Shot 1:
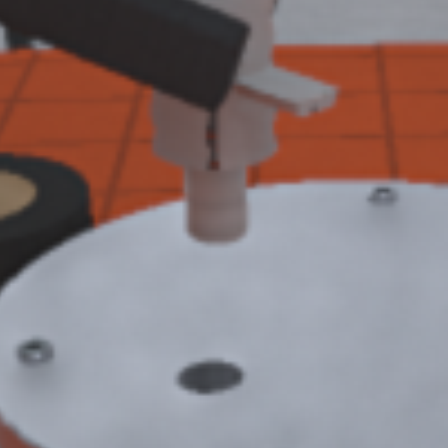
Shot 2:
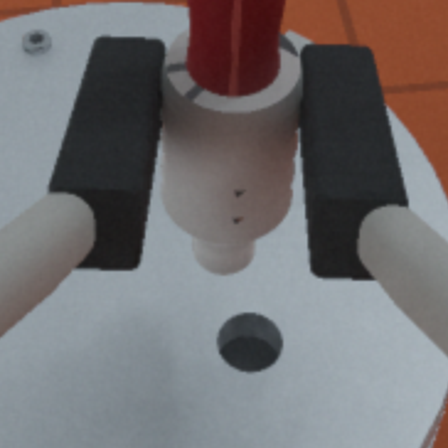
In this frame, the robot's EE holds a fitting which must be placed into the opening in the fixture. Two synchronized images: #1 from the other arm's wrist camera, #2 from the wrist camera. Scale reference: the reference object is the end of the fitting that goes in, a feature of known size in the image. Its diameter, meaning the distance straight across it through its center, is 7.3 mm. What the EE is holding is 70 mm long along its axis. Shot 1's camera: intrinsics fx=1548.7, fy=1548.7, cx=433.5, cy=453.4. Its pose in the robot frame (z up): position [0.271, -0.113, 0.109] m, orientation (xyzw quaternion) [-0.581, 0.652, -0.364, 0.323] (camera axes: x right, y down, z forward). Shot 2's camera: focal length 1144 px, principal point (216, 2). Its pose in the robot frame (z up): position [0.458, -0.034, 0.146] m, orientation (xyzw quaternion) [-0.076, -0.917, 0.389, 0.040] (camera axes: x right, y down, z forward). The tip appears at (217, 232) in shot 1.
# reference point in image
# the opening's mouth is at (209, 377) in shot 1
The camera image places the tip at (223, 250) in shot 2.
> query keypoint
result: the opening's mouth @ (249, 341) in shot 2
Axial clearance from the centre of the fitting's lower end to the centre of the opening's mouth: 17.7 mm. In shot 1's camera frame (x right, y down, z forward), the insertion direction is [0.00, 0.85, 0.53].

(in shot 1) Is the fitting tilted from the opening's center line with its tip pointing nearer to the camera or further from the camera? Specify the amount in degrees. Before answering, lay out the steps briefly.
If it were straight, the fitting would be seen about 67° from end-on
It's seen about 66° from end-on
Its top leans 67 - 66 = 1° nearer to the camera, so its tip points further from the camera
Answer: 1° further
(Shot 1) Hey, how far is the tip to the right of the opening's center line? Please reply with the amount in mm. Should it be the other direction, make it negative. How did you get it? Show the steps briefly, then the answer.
Tip at (217, 232), opening at (209, 377)
Gap along the axis ≈ 17.7 mm
Pushed straight in, it lands at (227, 363)
Its miss has a component of 18.9 px to the right
Scale that way ≈ 8.14 px/mm
Offset = 18.9 / 8.14 = 2.3 mm
Answer: 2.3
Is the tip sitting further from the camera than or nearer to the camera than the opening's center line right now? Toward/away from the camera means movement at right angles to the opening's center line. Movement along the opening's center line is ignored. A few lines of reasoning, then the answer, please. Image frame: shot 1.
Shot 1: tip at (217, 232), opening at (209, 377)
Shot 2: tip at (223, 250), opening at (249, 341)
Let g be the gap along the axis, d the offset away from shot 1's camera, and s the offset to the right in shot 1
s ≈ 2.3 mm
In shot 1 it looks 17.1 mm out along the axis: 0.88 g + 0.48 d = 17.1
In shot 2 it looks -3.7 mm across the axis (right is positive): -0.96 d - 0.29 s = -3.7
Solving: g = 17.7 mm, d = 3.2 mm
Answer: Further
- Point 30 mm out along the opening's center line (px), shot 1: (190, 143)
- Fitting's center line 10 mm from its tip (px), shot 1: (214, 152)
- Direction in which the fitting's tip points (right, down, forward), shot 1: [-0.04, 0.84, 0.54]
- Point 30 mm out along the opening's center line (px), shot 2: (259, 197)
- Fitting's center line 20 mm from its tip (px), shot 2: (229, 133)
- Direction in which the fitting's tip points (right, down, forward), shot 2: [-0.03, 0.75, 0.66]
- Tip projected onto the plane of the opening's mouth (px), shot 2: (221, 330)
